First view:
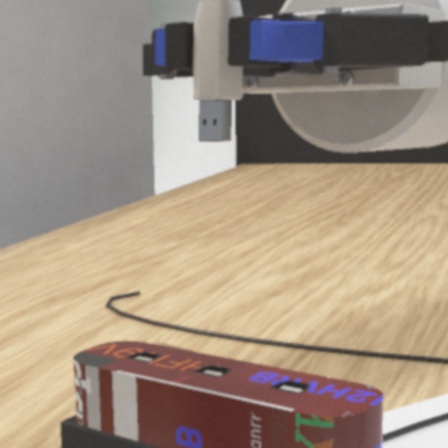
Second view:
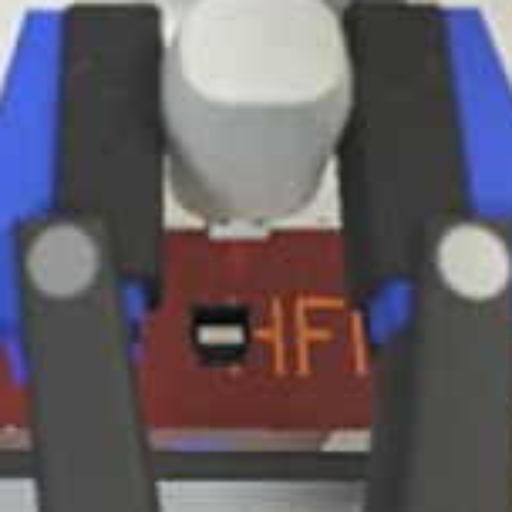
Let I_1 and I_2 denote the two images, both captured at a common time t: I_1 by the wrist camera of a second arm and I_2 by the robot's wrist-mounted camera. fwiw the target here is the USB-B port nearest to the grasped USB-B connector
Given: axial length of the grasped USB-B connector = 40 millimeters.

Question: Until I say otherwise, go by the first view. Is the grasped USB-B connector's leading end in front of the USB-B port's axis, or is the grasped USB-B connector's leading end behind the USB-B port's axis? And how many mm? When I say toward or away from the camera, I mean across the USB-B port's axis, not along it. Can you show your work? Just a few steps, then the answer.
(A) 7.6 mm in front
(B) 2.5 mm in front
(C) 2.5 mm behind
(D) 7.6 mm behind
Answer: The first view: tip at (216, 141), USB-B port at (213, 370)
The second view: tip at (237, 201), USB-B port at (221, 333)
Let g be the gap along the axis, d the offset away from the first view's camera, and s the offset to the right in the first view
s ≈ 1.6 mm
In the first view it looks 67.5 mm out along the axis: 0.95 g + 0.31 d = 67.5
In the second view it looks 12.6 mm out along the axis: 0.22 g - 0.73 d - 0.65 s = 12.6
Solving: g = 70.2 mm, d = 2.5 mm
=> C
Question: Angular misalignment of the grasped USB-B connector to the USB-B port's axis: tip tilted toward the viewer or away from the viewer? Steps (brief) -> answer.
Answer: If it were straight, the grasped USB-B connector would be seen about 86° from end-on
It's seen about 89° from end-on
Its top leans 89 - 86 = 3° away from the viewer, so its tip points toward the viewer
=> toward
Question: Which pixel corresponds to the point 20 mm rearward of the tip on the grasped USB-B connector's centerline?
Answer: (217, 71)
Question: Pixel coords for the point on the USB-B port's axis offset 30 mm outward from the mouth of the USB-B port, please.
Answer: (212, 276)
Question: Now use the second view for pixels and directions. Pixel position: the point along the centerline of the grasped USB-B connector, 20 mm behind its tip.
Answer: (247, 137)
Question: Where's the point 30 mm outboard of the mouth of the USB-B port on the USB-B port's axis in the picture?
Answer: (226, 281)
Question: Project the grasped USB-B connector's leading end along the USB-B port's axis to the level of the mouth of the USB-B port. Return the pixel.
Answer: (220, 352)
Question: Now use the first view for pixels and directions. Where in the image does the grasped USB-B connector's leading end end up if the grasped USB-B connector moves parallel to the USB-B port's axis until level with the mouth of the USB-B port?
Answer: (219, 368)
